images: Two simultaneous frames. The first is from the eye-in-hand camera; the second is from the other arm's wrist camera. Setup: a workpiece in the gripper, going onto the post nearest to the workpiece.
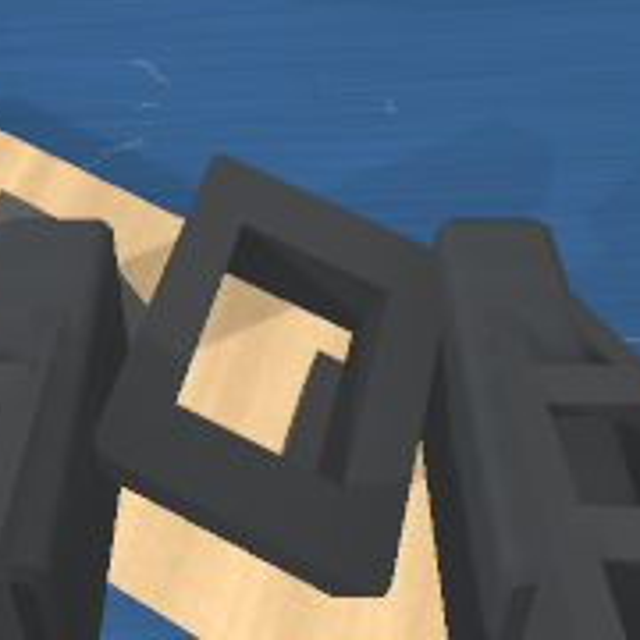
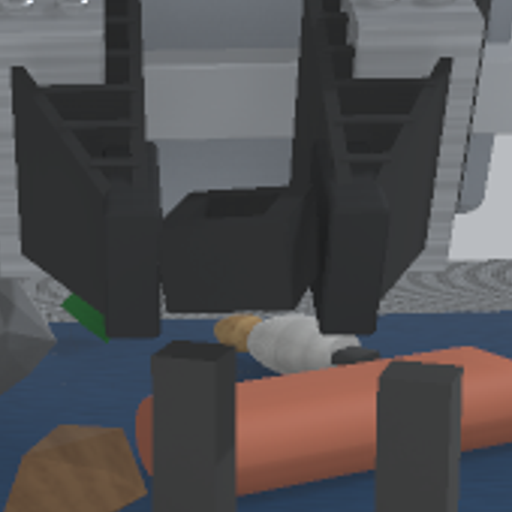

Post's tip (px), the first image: [351, 443]
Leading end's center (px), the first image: [263, 379]
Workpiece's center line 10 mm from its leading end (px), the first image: [284, 349]
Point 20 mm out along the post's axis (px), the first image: [378, 438]
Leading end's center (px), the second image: [246, 290]
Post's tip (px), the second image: [194, 350]
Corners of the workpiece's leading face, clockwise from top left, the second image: [202, 271], [324, 266], [295, 311], [164, 314]
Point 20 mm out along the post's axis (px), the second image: [193, 204]
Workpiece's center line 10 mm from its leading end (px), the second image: [236, 217]
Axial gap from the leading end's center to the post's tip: 9 mm
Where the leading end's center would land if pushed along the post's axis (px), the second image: [245, 356]
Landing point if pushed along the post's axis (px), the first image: [264, 388]
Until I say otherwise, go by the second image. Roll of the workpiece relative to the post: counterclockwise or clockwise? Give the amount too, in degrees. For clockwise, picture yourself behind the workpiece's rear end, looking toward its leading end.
Counterclockwise, 2°
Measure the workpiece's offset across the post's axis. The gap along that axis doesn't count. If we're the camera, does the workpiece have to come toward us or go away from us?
away from us
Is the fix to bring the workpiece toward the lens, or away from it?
Away from the lens, 3 mm.
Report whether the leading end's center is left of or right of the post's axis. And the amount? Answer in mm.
Right, 7 mm
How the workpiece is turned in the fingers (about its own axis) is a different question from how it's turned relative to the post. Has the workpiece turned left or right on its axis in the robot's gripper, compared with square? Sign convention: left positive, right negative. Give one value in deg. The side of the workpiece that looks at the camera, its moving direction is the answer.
21
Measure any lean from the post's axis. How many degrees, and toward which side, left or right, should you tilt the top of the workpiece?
8 degrees, right
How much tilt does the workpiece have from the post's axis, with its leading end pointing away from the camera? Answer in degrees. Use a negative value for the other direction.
6
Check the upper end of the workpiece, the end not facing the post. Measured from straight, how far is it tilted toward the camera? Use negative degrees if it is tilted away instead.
6°
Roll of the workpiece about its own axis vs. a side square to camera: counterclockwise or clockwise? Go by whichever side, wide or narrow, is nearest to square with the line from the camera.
Clockwise
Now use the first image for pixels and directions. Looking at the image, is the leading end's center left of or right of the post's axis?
Left
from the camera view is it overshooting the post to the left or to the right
to the left
